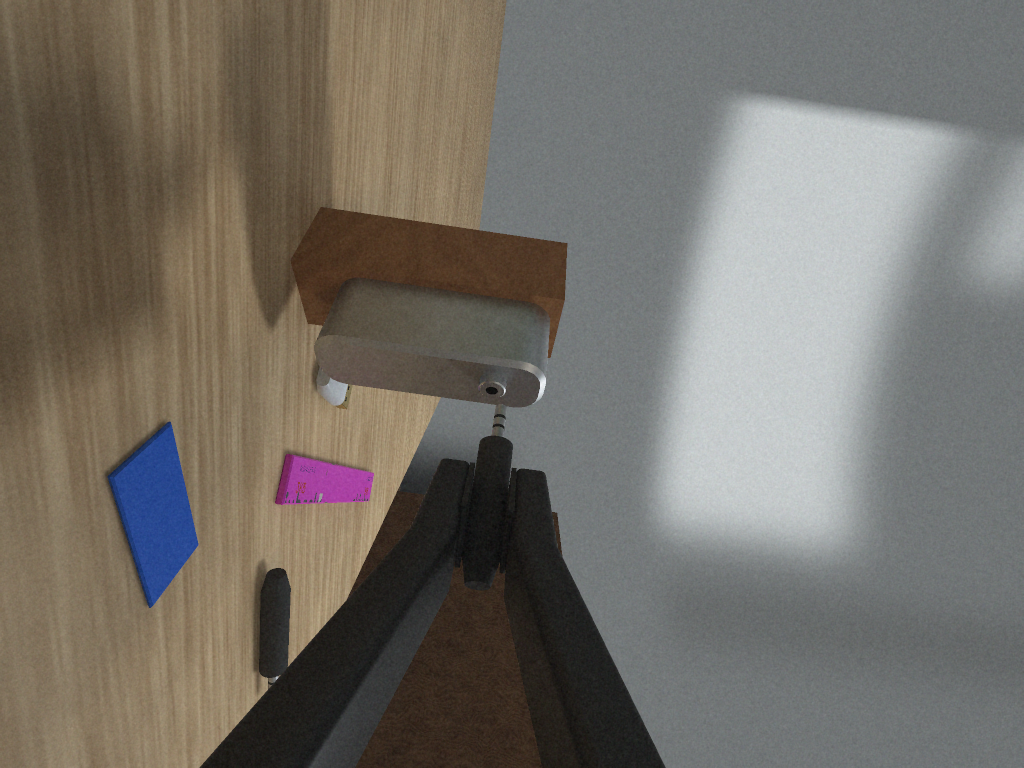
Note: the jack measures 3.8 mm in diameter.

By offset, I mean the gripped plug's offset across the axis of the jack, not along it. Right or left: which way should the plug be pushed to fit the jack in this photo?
It should be pushed to the left.
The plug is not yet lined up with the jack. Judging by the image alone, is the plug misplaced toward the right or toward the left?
Toward the right
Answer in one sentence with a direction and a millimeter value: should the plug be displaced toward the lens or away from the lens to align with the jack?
It should be displaced 1.4 mm toward the lens.
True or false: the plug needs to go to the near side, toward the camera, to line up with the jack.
True
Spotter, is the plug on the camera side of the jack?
No
